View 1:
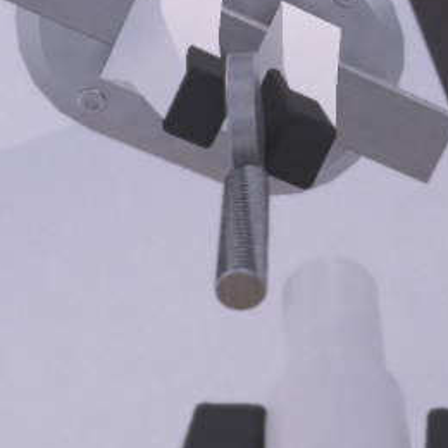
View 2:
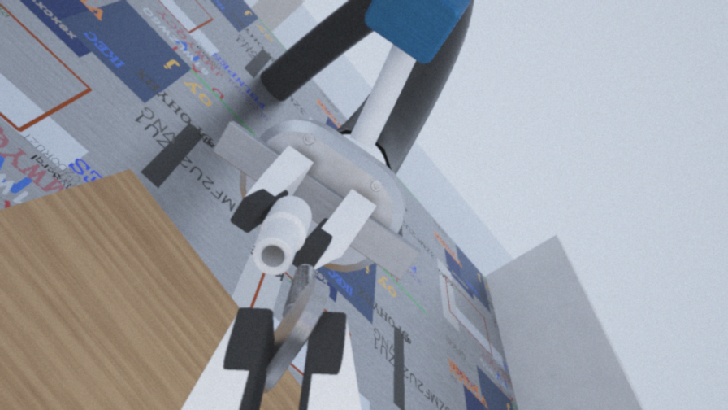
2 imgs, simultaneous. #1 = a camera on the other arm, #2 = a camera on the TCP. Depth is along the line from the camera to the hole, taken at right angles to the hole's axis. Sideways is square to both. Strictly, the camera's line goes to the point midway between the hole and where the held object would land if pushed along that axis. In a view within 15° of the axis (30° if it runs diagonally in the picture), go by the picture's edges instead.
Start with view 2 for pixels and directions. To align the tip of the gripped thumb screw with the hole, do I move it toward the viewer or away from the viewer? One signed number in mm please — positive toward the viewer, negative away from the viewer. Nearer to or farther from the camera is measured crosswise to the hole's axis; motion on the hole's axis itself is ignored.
1.4
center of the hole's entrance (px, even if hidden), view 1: [329, 292]
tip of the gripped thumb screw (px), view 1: [240, 291]
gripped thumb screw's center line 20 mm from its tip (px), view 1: [246, 196]
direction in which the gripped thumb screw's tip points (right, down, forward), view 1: [0.12, 0.52, -0.85]
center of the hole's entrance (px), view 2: [272, 257]
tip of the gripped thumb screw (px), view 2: [305, 273]
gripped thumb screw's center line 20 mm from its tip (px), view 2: [297, 307]
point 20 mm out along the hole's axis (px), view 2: [258, 288]
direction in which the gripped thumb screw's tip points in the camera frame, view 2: [0.00, -0.27, 0.96]
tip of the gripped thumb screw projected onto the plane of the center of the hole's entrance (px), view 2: [305, 273]
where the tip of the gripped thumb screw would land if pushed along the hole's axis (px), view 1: [240, 292]
